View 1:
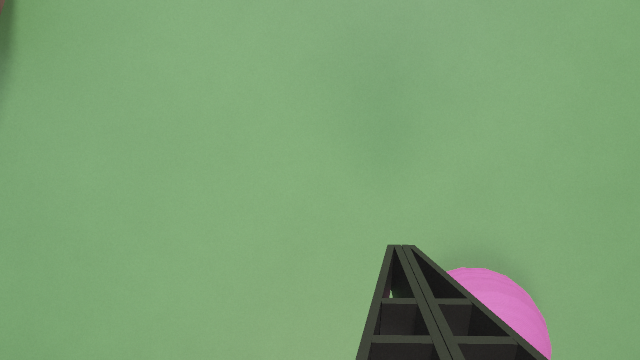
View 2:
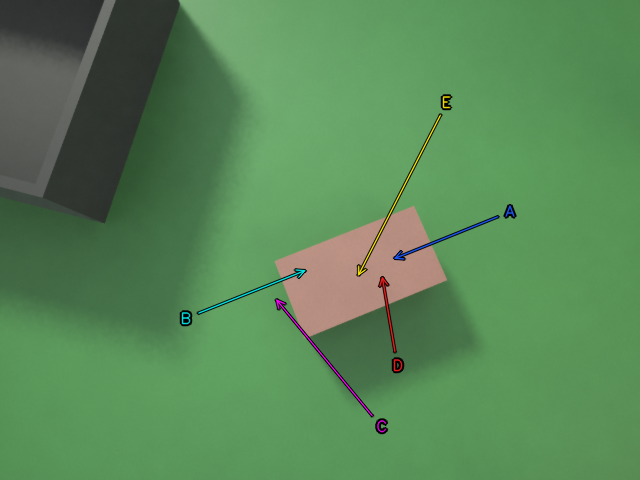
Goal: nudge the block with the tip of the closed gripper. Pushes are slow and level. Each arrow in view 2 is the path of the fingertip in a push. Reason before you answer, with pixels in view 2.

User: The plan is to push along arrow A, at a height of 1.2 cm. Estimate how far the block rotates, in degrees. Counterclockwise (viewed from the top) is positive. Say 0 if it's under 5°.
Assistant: Center of mass: [358, 273]
Path: [497, 216] to [395, 258]
The line of the push goes through the center of mass.
That leaves almost no lever to turn it.
Answer: 0
